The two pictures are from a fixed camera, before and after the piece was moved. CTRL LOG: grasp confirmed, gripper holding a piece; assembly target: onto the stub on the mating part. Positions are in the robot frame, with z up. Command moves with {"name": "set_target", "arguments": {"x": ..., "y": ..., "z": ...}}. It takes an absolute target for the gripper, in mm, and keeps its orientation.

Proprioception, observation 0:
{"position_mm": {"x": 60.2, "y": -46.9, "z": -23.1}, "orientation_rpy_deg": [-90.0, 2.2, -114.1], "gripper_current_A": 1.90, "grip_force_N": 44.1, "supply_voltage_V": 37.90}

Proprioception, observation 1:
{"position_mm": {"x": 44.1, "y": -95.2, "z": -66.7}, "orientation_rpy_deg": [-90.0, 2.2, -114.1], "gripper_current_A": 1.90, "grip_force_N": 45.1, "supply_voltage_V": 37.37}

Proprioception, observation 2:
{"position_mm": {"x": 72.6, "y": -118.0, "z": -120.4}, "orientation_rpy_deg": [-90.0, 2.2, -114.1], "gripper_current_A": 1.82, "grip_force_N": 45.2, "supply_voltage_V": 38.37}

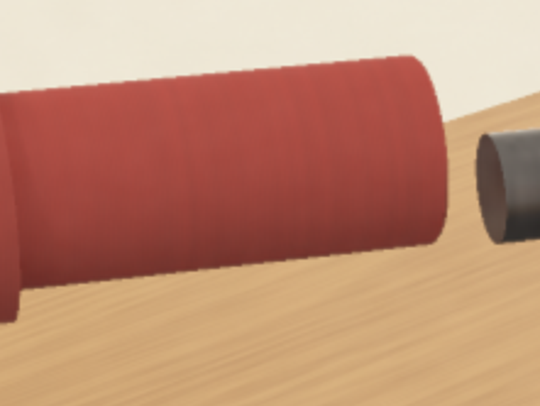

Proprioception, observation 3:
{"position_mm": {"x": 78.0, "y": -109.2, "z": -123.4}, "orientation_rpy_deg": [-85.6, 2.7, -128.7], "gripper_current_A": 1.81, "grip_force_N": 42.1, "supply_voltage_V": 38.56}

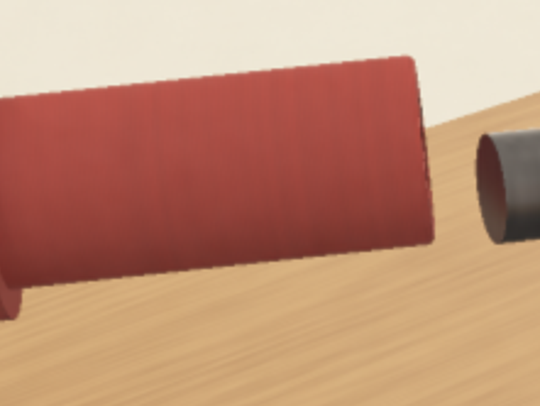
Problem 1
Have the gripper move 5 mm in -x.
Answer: {"name": "set_target", "arguments": {"x": 73.0, "y": -109.2, "z": -123.4}}

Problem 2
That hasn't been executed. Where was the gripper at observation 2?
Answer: {"x": 72.6, "y": -118.0, "z": -120.4}
